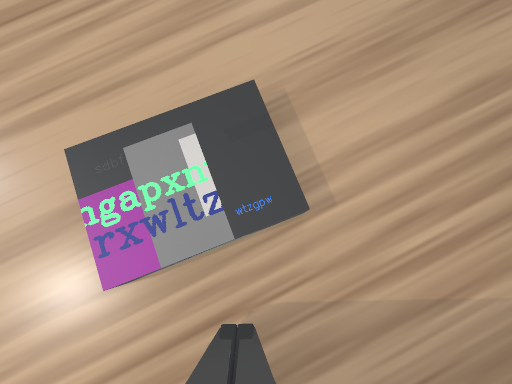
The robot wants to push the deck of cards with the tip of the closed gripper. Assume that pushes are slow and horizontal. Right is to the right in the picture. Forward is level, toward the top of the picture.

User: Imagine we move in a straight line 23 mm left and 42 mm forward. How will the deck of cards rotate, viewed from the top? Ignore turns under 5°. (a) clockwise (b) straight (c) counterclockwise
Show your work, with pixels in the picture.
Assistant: The push goes from [238, 334] to [184, 227].
In the picture, it goes mostly up.
The center of mass is at [189, 182].
The push's line passes left of the center of mass.
Pushing up, left of the center of mass, turns it clockwise.
Answer: a
